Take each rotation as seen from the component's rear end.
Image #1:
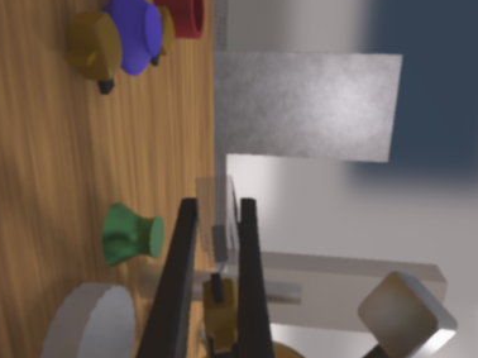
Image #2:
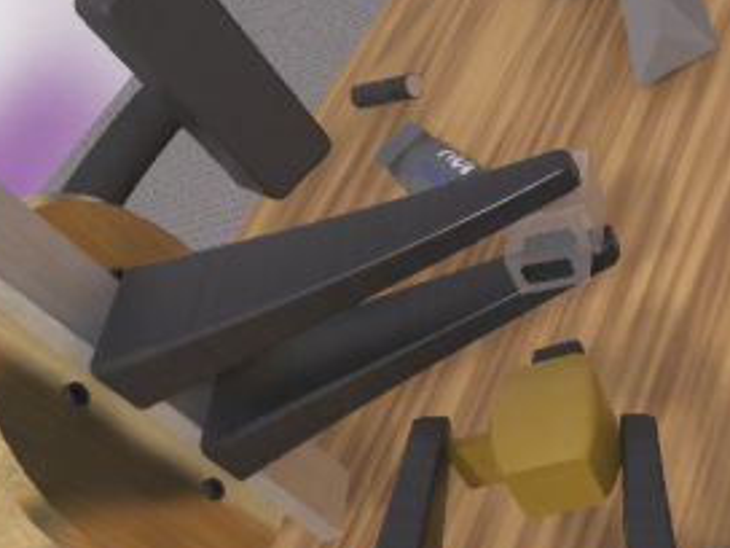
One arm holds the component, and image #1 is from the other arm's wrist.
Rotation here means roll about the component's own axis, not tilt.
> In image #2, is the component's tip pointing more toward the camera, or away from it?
away
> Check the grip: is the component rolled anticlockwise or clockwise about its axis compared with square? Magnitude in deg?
anticlockwise, 17.7°
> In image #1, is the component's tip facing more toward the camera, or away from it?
toward
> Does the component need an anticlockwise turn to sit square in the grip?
no
